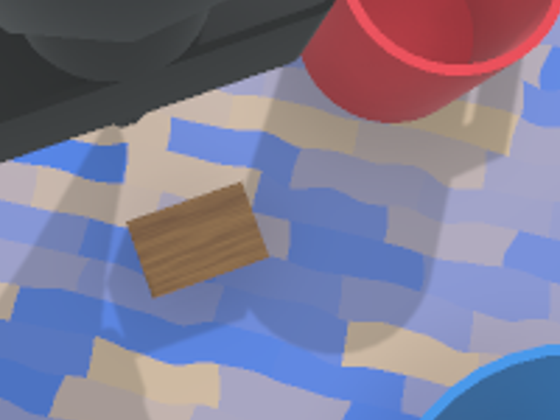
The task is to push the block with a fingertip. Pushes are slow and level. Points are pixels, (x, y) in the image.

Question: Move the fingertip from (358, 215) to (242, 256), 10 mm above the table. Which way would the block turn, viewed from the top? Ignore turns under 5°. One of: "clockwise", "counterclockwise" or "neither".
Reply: clockwise
